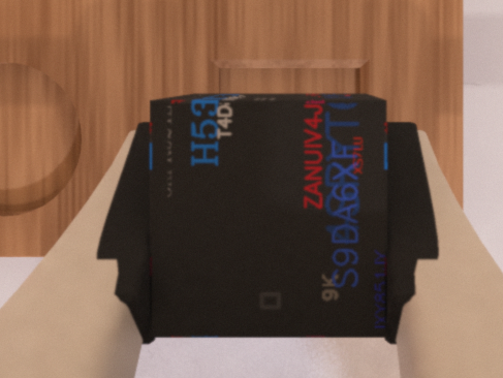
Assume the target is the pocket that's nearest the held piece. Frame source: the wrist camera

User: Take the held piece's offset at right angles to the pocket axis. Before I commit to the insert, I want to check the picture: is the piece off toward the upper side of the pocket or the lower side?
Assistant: It's off toward the lower side in the picture.
